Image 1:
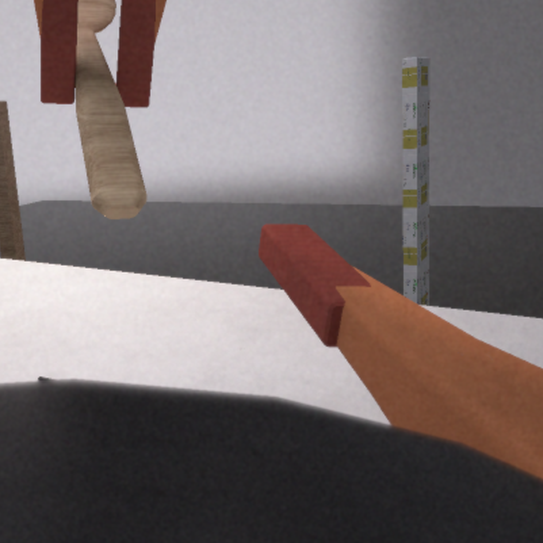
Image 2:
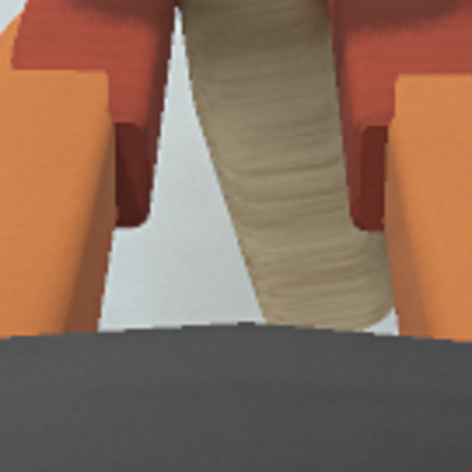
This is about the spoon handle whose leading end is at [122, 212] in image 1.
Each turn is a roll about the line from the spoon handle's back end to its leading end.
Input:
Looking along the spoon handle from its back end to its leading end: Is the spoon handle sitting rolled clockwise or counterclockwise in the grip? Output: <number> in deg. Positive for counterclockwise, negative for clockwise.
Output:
4

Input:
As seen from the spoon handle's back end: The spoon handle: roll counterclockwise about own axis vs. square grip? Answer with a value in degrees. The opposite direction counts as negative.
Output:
4

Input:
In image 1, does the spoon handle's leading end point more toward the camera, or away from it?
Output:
Toward
